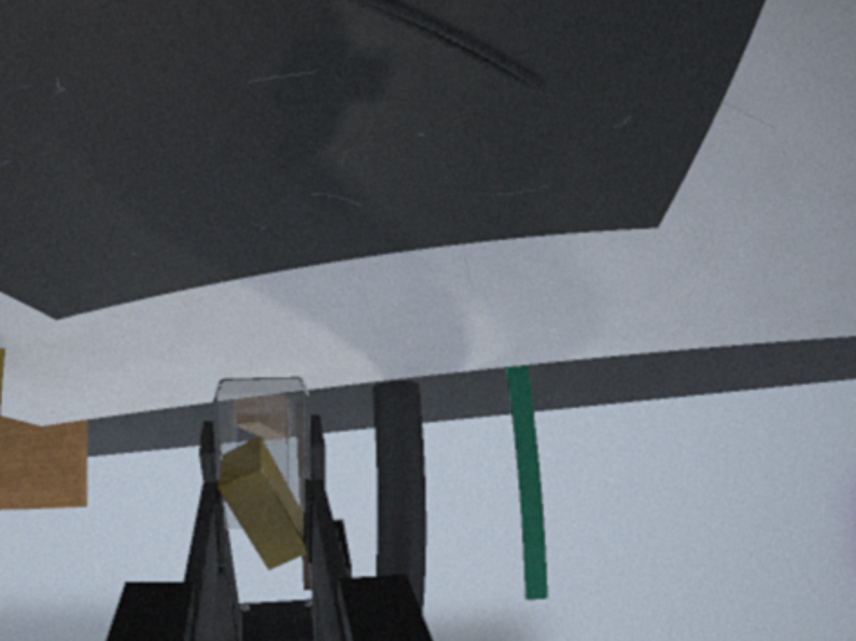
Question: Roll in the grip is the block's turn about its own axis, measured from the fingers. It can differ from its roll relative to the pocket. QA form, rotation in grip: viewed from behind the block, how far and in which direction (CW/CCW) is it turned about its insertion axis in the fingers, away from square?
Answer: 25.9° CCW

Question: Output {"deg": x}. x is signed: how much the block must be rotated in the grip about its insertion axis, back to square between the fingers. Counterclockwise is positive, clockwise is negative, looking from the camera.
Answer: {"deg": -25.9}

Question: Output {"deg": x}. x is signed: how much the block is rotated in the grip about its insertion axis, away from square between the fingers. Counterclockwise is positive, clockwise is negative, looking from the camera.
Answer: {"deg": 25.9}

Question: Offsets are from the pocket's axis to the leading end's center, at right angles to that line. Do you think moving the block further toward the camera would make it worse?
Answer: No

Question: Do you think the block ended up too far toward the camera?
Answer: No

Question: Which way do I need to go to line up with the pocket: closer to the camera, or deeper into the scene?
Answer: Closer to the camera.

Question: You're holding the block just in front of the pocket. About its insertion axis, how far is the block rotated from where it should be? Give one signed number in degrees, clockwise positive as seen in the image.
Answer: -25.9°

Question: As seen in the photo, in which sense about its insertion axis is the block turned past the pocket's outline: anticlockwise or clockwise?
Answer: anticlockwise
